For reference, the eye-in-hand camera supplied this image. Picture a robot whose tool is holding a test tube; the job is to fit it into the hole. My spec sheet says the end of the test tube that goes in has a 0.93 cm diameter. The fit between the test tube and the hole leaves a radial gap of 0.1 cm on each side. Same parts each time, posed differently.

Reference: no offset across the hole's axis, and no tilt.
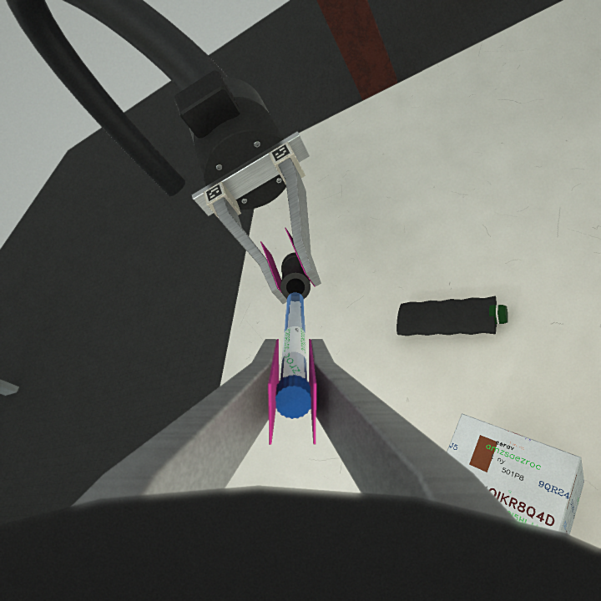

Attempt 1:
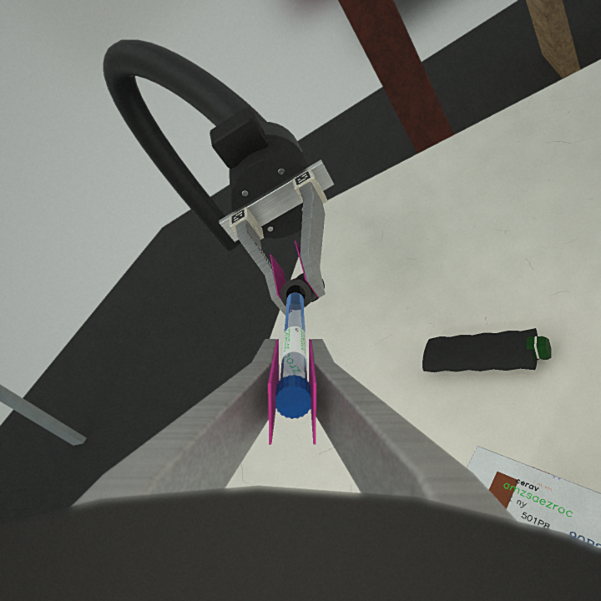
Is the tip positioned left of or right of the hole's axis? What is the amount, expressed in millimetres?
2 mm right
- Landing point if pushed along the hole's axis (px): (299, 297)
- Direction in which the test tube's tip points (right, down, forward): [-0.01, -0.30, 0.95]

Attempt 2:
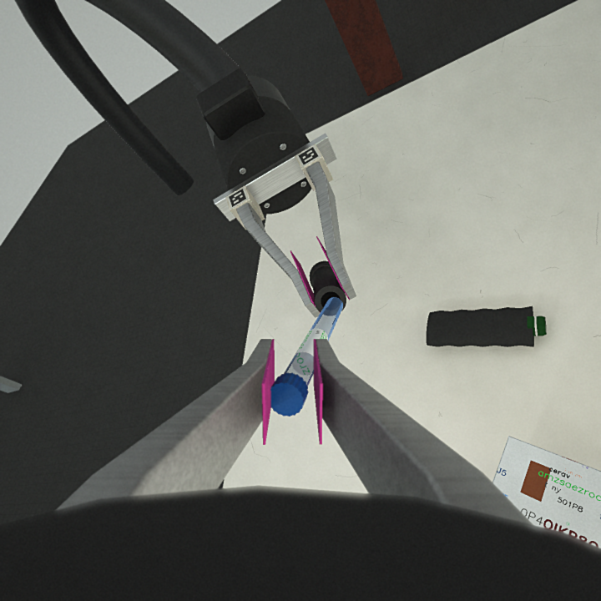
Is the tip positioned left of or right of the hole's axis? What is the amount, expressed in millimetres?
2 mm right
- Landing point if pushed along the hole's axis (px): (333, 298)
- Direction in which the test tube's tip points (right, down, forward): [0.23, -0.26, 0.94]

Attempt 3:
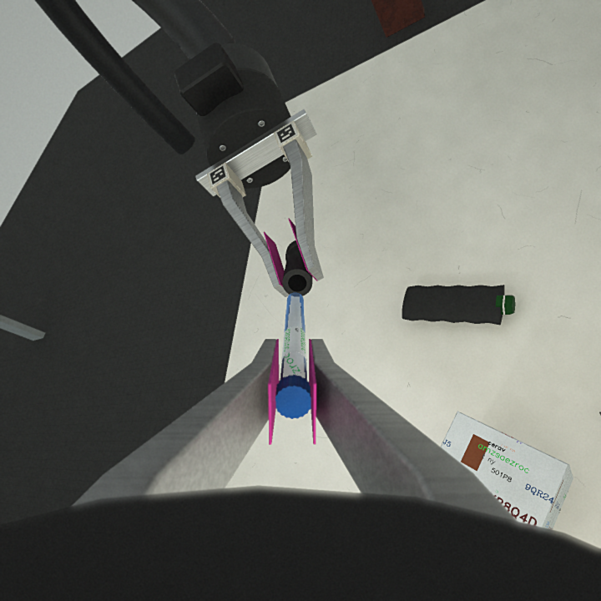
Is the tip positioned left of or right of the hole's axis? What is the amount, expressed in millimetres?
0 mm
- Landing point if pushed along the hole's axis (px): (297, 281)
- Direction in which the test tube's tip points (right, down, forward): [-0.01, -0.30, 0.95]
